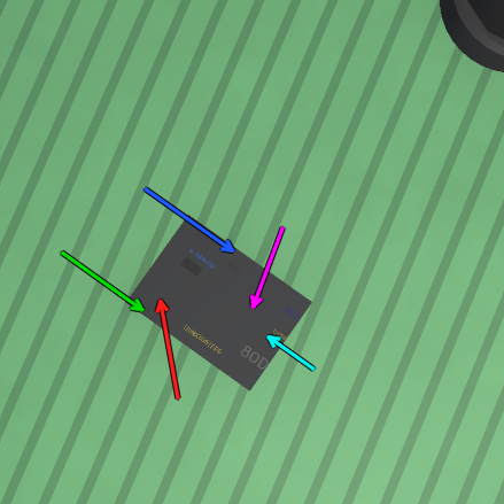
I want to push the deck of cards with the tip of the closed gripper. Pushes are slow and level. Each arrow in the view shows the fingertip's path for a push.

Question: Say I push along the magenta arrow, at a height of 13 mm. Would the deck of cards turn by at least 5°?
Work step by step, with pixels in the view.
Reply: The push goes from [282, 228] to [253, 306].
In the view, it goes mostly down.
The center of mass is at [219, 301].
The push's line passes right of the center of mass.
Pushing down, right of the center of mass, turns it clockwise.
Answer: Yes.
